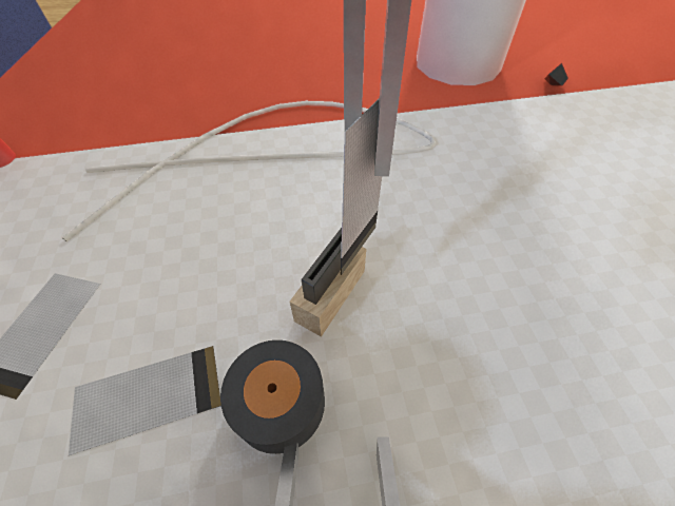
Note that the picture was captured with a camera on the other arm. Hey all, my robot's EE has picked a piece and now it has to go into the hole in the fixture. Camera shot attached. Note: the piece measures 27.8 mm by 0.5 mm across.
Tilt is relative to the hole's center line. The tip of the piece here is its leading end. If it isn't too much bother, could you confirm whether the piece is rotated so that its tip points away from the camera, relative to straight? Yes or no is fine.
No
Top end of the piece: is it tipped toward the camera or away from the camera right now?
away
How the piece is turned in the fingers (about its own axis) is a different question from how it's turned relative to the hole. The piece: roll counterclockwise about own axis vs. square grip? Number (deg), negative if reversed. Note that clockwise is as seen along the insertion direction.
-26
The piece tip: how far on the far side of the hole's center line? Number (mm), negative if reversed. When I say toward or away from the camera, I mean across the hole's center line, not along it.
-7
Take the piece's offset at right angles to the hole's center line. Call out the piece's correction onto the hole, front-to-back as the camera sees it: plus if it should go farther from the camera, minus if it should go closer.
+7 mm
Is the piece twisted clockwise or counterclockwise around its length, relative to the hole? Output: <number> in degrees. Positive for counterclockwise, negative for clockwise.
0
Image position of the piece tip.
[358, 250]
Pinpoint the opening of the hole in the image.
[329, 254]
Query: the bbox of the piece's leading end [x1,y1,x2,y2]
[341, 228, 374, 273]
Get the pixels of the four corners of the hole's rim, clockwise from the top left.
[344, 230], [347, 232], [312, 279], [308, 277]
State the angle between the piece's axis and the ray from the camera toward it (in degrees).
40°
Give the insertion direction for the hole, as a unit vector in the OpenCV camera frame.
[0.01, 0.59, 0.80]
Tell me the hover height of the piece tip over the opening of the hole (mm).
13 mm
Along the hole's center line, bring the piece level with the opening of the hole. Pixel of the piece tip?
[357, 268]
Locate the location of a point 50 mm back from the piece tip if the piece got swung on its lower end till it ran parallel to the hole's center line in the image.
[365, 142]
